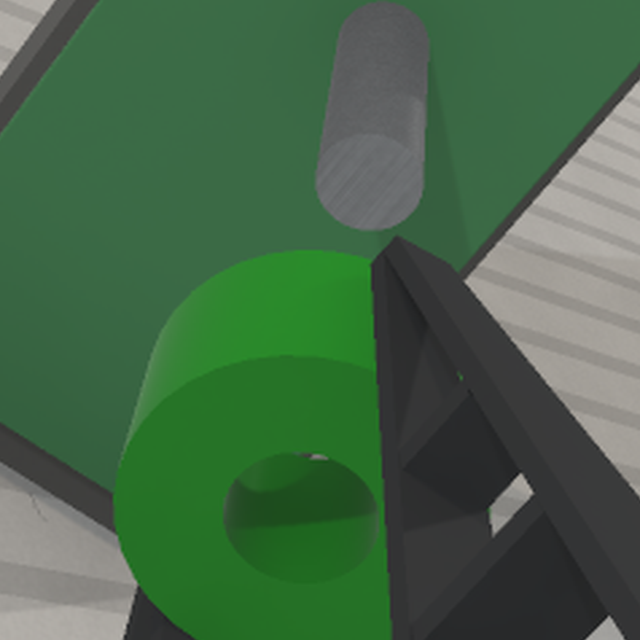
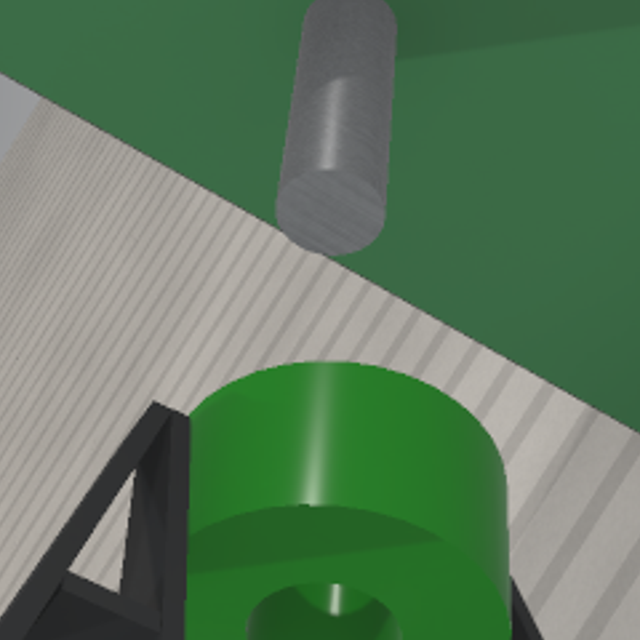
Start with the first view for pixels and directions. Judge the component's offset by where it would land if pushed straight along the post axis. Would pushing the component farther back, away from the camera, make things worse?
Yes

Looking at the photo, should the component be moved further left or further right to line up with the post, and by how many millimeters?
Further right, 2.2 mm
